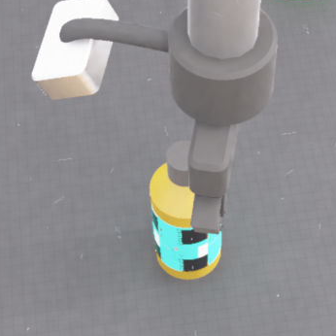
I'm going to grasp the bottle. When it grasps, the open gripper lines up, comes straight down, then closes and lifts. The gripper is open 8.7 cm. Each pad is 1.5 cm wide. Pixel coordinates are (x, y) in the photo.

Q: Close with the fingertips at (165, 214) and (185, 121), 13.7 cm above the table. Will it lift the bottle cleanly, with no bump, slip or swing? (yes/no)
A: yes
